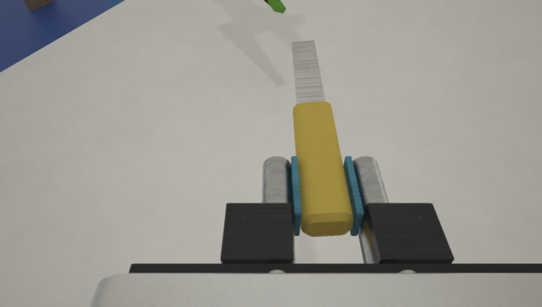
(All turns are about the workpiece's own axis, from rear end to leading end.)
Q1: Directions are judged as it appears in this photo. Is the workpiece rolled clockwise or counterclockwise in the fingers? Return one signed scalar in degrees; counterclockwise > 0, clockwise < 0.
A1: 6
